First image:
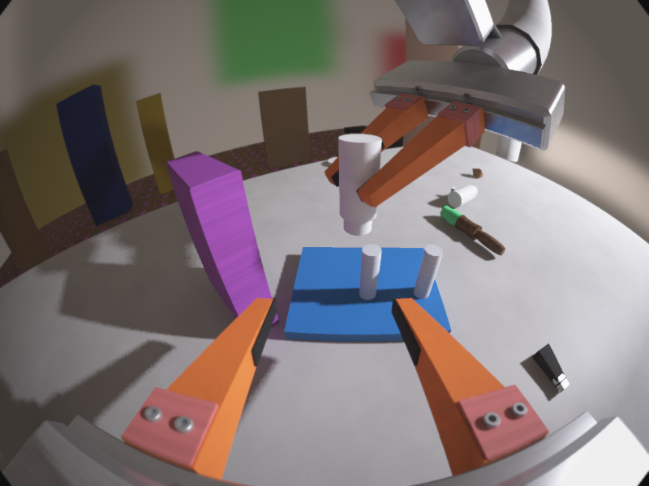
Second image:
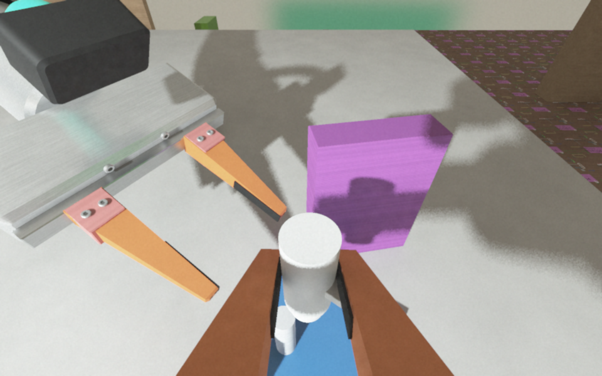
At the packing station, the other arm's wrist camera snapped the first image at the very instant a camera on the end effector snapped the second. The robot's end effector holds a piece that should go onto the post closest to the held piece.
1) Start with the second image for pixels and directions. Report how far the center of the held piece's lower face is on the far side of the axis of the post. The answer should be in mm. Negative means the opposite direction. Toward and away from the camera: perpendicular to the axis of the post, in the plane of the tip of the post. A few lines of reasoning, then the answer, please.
The second image: leading end at (307, 304), post at (283, 317)
The first image: leading end at (357, 228), post at (371, 249)
Let g be the gap along the axis, d the offset away from the second image's camera, and s the offset to the right in the second image
s ≈ 10.3 mm
In the second image it looks 3.6 mm out along the axis: 0.36 g + 0.93 d - 0.1 s = 3.6
In the first image it looks 10.6 mm out along the axis: 0.79 g - 0.44 d + 0.43 s = 10.6
Solving: g = 8.7 mm, d = 1.6 mm
Answer: 1.6

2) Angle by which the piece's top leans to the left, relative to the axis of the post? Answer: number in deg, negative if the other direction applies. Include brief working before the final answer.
Leading end at (307, 304)
30 mm back along its center line: (308, 266)
If it were straight, that would be at (309, 265)
The difference has a component of 0.3 px to the left
At about 2.94 px/mm, that's 0.3 / 2.94 = 0.1 mm
Its top leans asin(0.1 / 30) = 0° that way
Answer: 0
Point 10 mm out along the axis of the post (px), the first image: (373, 233)
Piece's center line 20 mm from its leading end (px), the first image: (358, 193)
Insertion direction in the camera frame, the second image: [0.01, 0.73, 0.68]
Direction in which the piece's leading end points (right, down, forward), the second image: [0.01, 0.73, 0.69]
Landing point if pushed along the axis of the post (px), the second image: (306, 312)
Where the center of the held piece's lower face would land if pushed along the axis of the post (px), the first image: (356, 241)
